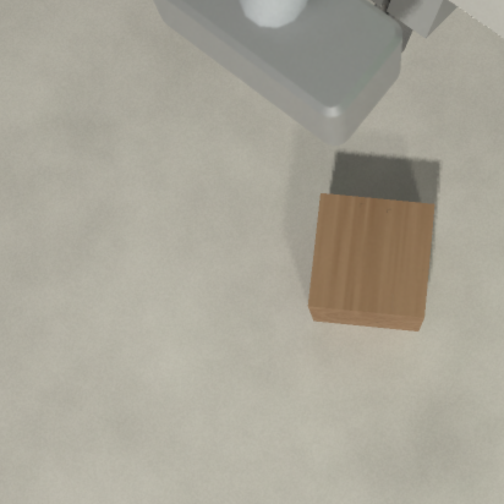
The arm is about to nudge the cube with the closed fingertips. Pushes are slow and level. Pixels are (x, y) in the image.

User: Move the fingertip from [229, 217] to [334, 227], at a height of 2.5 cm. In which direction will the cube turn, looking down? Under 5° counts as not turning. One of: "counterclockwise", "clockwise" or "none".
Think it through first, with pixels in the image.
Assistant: In the image, it goes mostly right.
The center of mass is at [371, 265].
The push's line passes above the center of mass.
Pushing right, above the center of mass, turns it clockwise.
Answer: clockwise
